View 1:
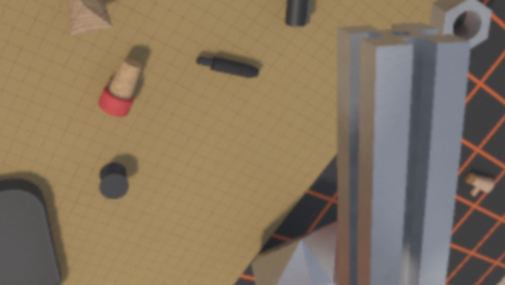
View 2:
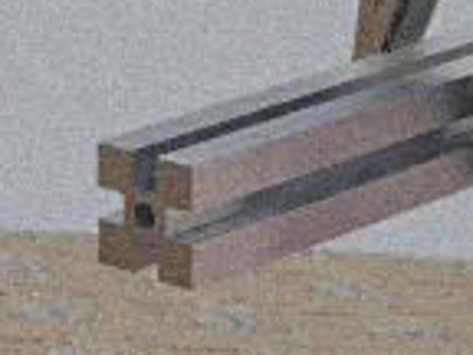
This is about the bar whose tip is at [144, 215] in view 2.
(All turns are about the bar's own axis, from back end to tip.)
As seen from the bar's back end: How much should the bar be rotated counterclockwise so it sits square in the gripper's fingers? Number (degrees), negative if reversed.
+25
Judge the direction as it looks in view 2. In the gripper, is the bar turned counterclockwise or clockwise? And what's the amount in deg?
Counterclockwise, 25°
